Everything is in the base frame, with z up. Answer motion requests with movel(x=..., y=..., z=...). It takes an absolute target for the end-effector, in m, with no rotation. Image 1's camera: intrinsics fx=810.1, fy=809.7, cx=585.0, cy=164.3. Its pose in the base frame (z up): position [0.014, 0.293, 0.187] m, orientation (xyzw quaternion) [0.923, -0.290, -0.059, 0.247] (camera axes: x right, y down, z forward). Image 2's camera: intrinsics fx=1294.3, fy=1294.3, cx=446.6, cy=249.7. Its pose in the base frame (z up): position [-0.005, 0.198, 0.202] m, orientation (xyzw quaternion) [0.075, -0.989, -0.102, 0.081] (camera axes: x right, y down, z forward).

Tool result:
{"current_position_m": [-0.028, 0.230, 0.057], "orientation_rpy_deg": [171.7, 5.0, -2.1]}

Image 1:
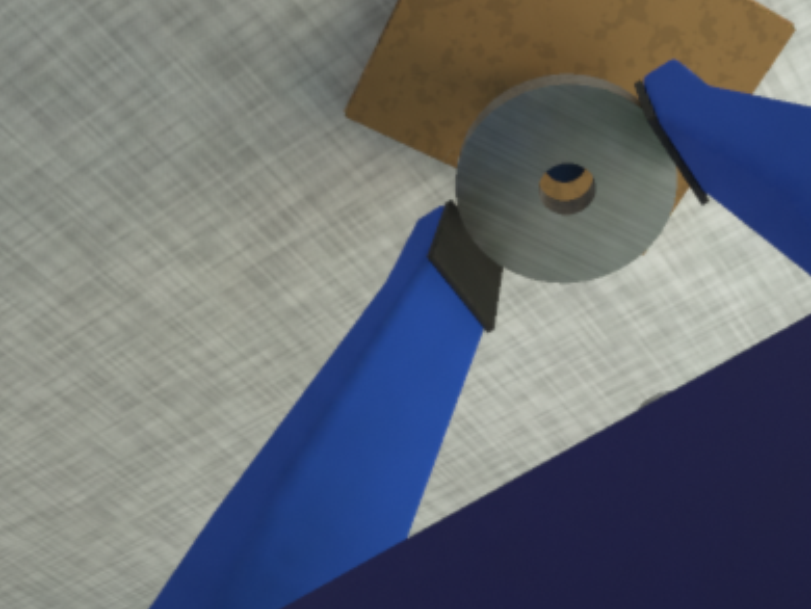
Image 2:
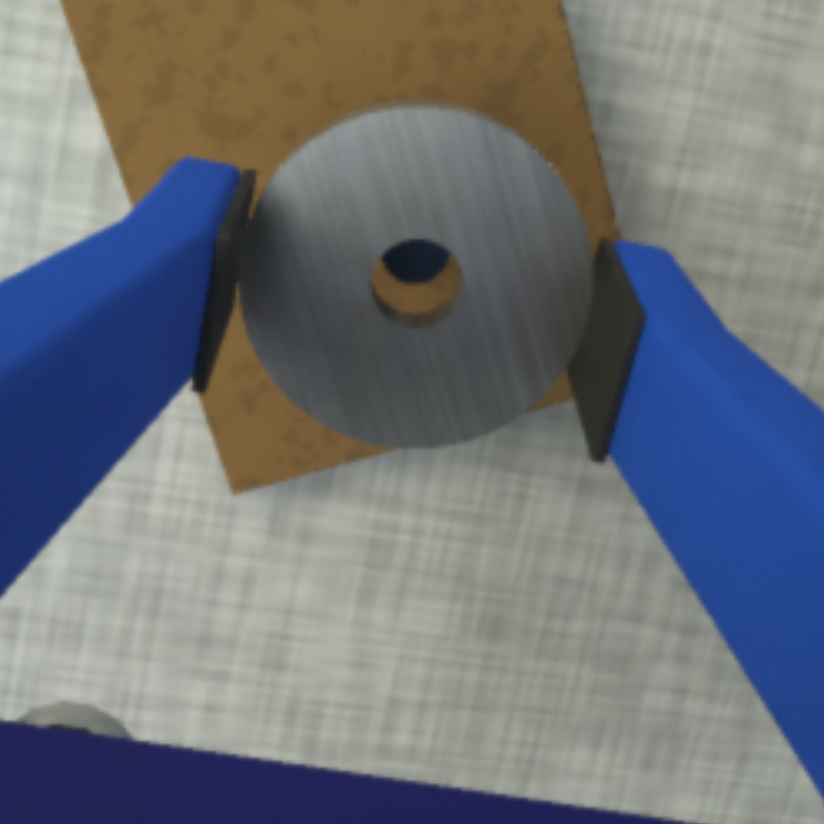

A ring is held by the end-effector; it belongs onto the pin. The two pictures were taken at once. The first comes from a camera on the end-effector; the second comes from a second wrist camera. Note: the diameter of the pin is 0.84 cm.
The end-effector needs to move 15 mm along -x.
movel(x=-0.043, y=0.230, z=0.057)
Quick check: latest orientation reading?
[171.7, 5.0, -2.1]
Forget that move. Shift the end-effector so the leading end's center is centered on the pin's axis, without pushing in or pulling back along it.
movel(x=-0.028, y=0.229, z=0.057)
